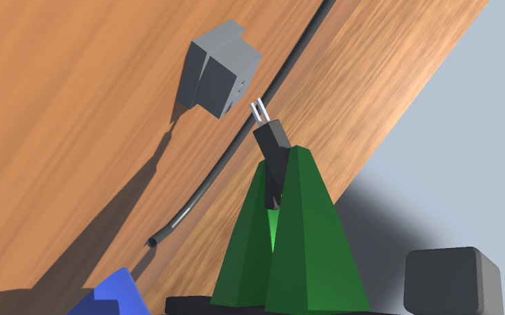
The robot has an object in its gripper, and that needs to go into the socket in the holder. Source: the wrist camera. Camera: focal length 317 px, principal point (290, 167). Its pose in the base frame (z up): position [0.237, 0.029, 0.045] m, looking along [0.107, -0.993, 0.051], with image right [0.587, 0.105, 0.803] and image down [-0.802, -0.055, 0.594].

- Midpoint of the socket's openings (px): (240, 87)
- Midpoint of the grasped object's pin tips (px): (254, 101)
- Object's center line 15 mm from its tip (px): (275, 147)
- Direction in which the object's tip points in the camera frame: [-0.42, -0.91, -0.06]
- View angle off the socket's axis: 78°
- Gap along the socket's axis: 5.5 mm
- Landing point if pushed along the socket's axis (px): (239, 90)
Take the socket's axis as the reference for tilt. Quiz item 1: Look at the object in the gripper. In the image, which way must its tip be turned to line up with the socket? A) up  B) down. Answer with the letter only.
B
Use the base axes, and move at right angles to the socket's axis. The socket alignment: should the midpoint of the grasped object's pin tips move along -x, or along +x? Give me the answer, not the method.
+x
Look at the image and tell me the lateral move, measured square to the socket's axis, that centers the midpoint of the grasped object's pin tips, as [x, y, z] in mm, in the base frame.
[0.8, 0.0, 0.0]
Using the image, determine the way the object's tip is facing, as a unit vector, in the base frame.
[0.48, 0.07, -0.88]
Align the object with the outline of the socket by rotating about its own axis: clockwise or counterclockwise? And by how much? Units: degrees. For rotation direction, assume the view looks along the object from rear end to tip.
Can't tell exactly from this view: probably between 13° clockwise and 17° counterclockwise. A closer look or another angle would help.
